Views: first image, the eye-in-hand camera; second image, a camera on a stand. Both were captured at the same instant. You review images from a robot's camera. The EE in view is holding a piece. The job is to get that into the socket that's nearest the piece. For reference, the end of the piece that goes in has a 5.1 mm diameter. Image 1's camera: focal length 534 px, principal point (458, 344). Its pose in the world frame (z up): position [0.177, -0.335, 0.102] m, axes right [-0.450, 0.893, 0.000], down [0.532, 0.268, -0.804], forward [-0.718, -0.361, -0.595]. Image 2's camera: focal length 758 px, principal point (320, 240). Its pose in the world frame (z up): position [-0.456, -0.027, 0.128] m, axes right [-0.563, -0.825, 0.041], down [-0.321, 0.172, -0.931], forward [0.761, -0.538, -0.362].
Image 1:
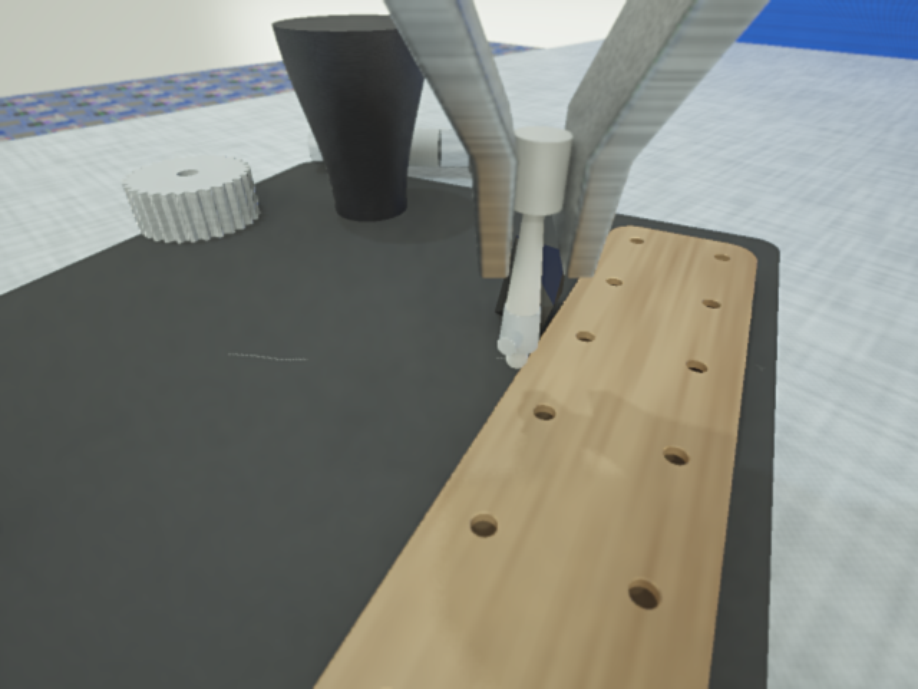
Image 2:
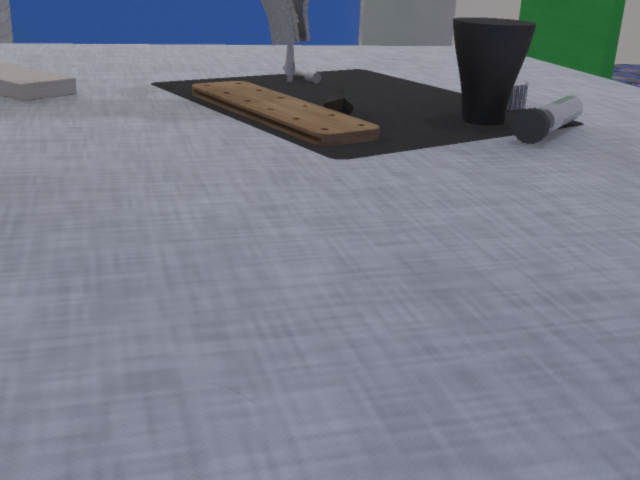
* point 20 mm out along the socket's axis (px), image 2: (281, 73)
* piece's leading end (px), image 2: (289, 81)
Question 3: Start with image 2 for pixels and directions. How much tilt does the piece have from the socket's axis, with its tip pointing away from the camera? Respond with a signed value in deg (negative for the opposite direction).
1
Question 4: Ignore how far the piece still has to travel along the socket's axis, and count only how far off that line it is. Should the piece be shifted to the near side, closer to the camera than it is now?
Yes
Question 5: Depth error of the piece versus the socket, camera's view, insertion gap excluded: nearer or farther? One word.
farther
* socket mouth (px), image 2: (281, 97)
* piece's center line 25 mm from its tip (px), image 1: (527, 271)
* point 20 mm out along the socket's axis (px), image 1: (553, 348)
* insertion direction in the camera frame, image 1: [0.00, 0.80, 0.60]
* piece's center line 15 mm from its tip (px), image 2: (290, 63)
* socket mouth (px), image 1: (544, 411)
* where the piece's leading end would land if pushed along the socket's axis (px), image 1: (512, 402)
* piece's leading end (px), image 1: (516, 362)
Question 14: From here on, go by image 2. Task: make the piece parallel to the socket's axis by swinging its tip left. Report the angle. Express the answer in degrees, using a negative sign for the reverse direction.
1
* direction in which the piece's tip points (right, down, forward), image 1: [-0.03, 0.80, 0.59]
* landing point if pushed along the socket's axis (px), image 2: (289, 96)
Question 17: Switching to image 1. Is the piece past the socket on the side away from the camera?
Yes
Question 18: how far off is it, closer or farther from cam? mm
farther, 1.9 mm
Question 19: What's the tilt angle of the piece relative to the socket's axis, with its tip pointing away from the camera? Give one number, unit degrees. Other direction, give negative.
0
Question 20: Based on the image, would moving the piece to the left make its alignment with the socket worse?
Yes
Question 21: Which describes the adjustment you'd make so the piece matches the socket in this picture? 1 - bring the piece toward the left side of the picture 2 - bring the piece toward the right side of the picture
2
